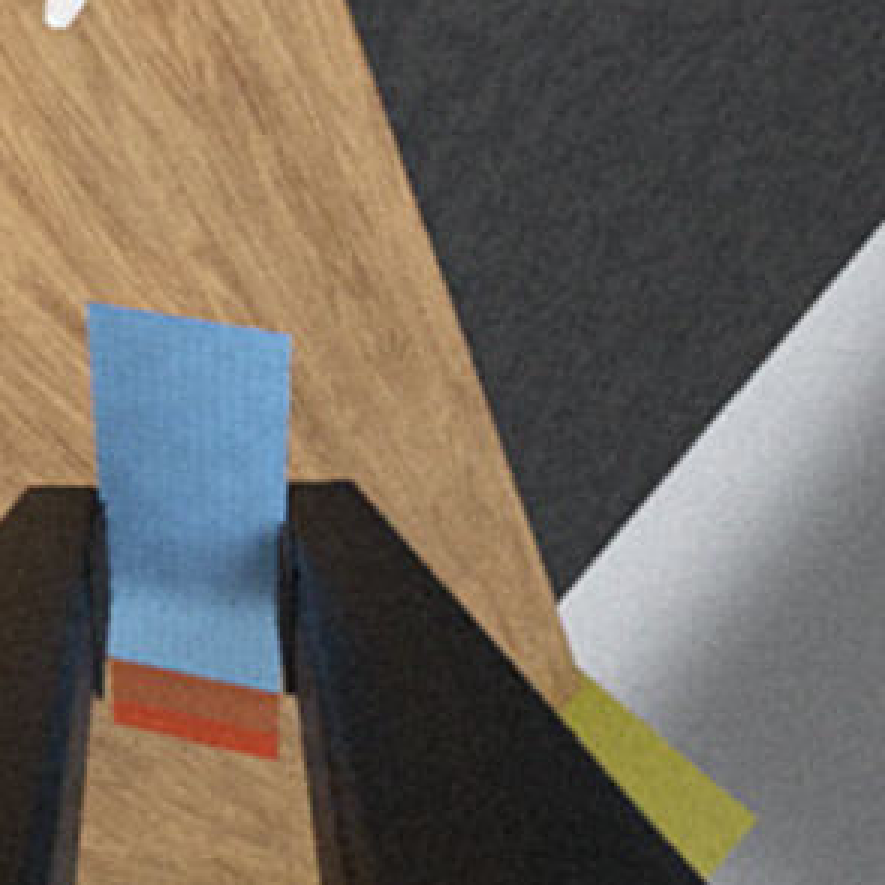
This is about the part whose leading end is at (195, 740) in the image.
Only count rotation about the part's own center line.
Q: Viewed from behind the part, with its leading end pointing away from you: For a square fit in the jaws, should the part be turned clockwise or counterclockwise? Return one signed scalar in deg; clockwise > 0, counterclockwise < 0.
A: -16

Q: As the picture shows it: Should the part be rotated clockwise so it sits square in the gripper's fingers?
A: No

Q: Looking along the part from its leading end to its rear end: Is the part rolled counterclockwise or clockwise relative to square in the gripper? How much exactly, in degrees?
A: Counterclockwise, 16°

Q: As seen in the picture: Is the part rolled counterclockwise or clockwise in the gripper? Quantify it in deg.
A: Clockwise, 16°
